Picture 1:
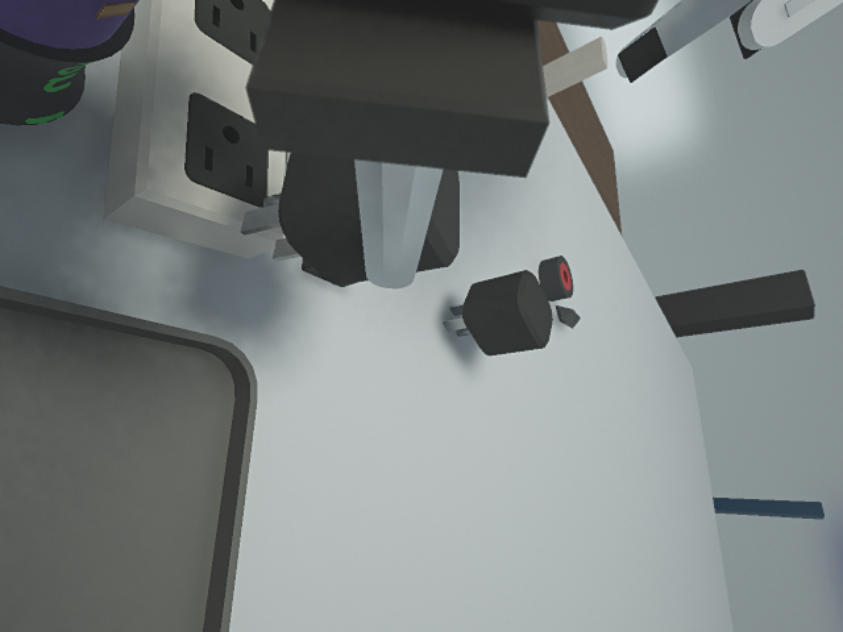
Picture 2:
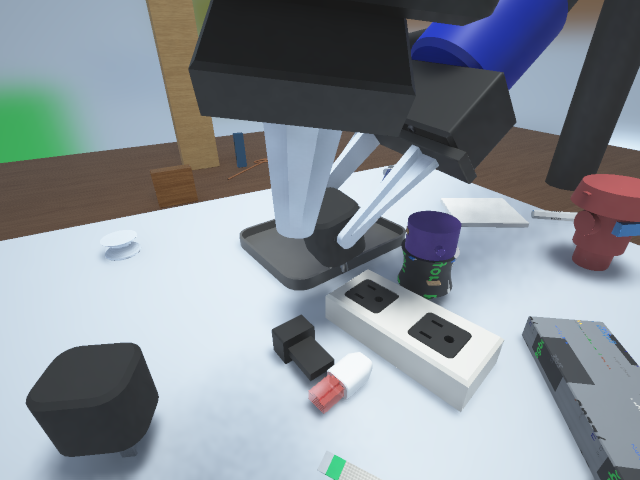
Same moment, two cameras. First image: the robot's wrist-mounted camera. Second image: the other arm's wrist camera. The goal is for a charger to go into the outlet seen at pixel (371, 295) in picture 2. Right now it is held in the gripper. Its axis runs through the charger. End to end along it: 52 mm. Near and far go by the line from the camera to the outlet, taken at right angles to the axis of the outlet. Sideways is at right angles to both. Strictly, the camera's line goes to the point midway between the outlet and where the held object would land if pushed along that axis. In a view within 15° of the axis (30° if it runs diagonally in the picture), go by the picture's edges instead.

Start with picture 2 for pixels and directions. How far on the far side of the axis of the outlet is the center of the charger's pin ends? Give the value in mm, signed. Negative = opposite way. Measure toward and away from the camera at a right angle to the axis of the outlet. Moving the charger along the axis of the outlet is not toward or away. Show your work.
Picture 2: tip at [340, 265], outlet at [371, 295]
Picture 1: tip at [263, 222], outlet at [230, 152]
Let g be the gap along the axis, d the offset away from picture 2's camera, and s the offset to the right in picture 2
s ≈ -21.6 mm
In picture 2 it looks 17.7 mm out along the axis: 0.78 g + 0.62 d + 0.04 s = 17.7
In picture 1 it looks -4.7 mm out along the axis: 0.67 g - 0.72 d + 0.15 s = -4.7
Solving: g = 12.8 mm, d = 13.9 mm
Answer: 13.9
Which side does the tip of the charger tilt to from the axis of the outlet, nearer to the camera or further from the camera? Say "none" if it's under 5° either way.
Further
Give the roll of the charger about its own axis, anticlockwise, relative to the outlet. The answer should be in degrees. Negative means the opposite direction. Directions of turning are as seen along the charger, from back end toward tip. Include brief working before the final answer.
Across its tip, its midline runs from [331, 270] to [348, 260]
Matched to the outlet, that would run from [333, 272] to [347, 259]
So it's rolled about 15° clockwise
Answer: -15
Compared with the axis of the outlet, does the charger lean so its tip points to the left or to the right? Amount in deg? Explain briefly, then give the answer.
Tip at [340, 265]
50 mm back along its center line: [325, 206]
If it were straight, that would be at [341, 197]
The difference has a component of 14.7 px to the left
At about 1.67 px/mm, that's 14.7 / 1.67 = 8.8 mm
Its back end leans asin(8.8 / 50) = 10° that way, so its tip points to the right
Answer: 10° right
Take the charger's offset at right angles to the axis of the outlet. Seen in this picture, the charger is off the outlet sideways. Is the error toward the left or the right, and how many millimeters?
Toward the left, 21.6 mm
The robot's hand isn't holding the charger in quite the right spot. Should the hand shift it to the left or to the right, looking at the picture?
It should shift it to the right.
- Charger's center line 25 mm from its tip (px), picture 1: [343, 203]
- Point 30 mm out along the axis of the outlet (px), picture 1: [295, 107]
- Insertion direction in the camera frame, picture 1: [-0.80, 0.18, 0.57]
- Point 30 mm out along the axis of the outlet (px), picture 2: [374, 256]
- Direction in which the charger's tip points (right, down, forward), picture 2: [0.21, 0.74, 0.64]
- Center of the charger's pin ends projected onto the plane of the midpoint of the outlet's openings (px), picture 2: [340, 280]
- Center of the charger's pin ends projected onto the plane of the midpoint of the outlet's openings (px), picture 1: [237, 235]
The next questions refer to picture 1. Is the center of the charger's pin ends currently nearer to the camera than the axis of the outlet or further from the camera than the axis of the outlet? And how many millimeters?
16.0 mm nearer
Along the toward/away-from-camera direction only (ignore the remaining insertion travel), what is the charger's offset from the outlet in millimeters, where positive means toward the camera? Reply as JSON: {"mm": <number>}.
{"mm": 16.0}
